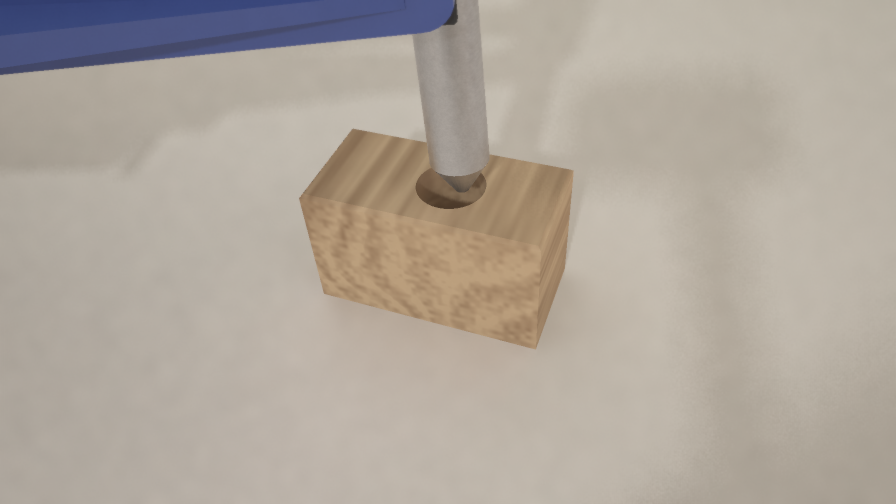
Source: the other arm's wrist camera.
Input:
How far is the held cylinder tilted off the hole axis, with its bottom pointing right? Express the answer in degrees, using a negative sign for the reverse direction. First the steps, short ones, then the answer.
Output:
Bottom at [462, 188]
30 mm back along its center line: [449, 64]
If it were straight, that would be at [456, 70]
The difference has a component of 6.7 px left
At about 5.09 px/mm, that's 6.7 / 5.09 = 1.3 mm
Its top leans asin(1.3 / 30) = 2° that way, so its bottom points right
So: 2
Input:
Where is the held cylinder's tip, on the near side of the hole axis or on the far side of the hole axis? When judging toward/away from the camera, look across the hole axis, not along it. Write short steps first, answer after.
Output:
Bottom at [462, 188], hole at [450, 185]
Gap along the axis ≈ 2.6 mm
Pushed straight in, it lands at [462, 197]
Its miss has a component of 12.8 px to the near side
Scale that way ≈ 2.84 px/mm
Offset = 12.8 / 2.84 = 4.5 mm
So: near side
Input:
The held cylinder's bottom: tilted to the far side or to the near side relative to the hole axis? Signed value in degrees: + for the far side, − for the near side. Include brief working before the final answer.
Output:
Bottom at [462, 188]
30 mm back along its center line: [449, 64]
If it were straight, that would be at [456, 70]
The difference has a component of 7.1 px to the far side
At about 2.71 px/mm, that's 7.1 / 2.71 = 2.6 mm
Its top leans asin(2.6 / 30) = 5° that way, so its bottom points to the near side
So: -5
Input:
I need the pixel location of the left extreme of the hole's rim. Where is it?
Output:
[415, 187]
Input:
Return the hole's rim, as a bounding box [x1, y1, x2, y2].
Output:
[415, 163, 486, 208]
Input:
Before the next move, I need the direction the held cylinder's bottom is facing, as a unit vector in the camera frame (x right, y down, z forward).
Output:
[0.10, 0.76, 0.64]
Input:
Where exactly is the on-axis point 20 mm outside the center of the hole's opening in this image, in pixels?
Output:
[446, 112]
